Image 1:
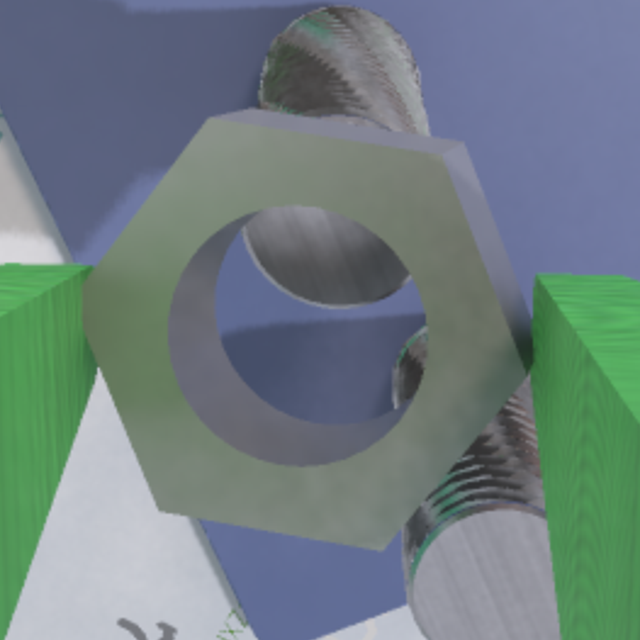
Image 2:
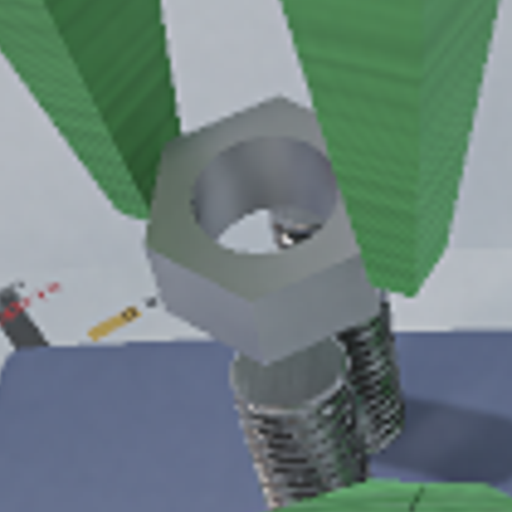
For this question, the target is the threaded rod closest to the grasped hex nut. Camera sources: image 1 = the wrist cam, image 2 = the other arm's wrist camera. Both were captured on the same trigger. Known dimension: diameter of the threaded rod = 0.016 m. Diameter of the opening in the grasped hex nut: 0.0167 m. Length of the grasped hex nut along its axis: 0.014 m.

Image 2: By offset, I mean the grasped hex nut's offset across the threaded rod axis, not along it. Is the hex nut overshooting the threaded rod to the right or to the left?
right
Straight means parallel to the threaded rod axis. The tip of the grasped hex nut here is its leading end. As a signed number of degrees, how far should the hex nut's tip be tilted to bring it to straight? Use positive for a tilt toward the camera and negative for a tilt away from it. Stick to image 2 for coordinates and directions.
+13°
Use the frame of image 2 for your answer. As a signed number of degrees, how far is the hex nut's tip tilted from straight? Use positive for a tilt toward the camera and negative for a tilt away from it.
-13°
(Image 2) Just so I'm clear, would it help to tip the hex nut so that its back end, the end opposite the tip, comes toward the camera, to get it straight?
No
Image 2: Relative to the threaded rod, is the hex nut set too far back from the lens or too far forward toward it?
Too far back from the lens, 1.5 mm.
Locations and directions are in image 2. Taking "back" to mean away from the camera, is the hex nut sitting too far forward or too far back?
too far back
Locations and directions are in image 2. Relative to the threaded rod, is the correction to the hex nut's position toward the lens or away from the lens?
Toward the lens
